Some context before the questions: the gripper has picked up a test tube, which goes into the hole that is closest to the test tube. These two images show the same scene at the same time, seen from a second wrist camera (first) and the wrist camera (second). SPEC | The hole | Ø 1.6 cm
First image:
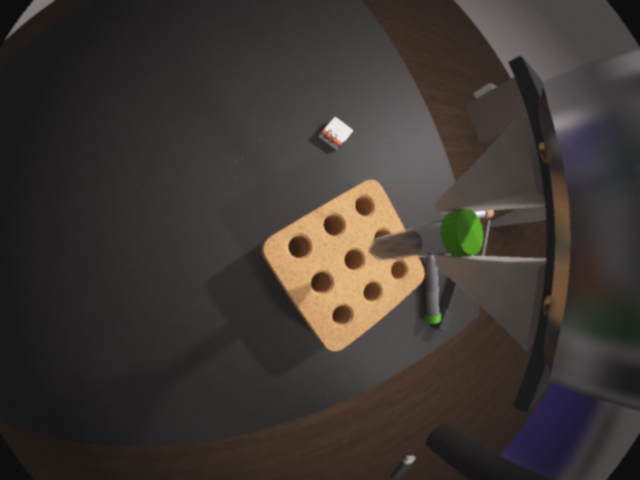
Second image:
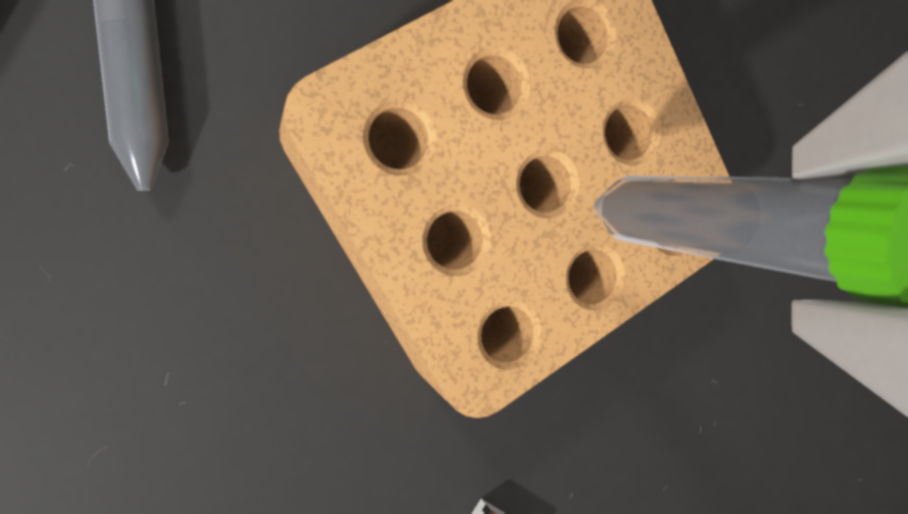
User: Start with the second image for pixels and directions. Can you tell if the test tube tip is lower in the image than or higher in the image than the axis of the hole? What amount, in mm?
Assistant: 6.5 mm lower

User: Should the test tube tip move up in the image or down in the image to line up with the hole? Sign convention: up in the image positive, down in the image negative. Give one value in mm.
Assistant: +6.5

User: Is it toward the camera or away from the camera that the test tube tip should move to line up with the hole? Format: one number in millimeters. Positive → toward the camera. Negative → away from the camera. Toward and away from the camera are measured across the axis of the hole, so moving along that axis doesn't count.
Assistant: +0.3

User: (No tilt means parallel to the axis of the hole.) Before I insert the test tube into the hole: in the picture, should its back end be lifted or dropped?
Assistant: Lifted

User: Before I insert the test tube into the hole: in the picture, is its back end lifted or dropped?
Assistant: Dropped
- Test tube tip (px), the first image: [370, 250]
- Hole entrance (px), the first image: [354, 259]
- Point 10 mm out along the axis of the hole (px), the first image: [360, 260]
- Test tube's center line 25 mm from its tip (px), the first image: [392, 246]
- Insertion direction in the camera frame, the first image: [-0.29, 0.06, 0.95]
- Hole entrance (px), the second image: [548, 184]
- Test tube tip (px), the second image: [600, 205]
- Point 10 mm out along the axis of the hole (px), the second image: [564, 182]
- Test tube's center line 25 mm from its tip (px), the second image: [663, 212]
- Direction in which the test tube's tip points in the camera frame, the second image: [-0.30, -0.13, 0.95]
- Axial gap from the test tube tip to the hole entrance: 26.9 mm
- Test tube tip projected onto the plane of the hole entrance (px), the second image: [550, 207]
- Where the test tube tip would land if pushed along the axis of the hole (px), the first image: [353, 251]
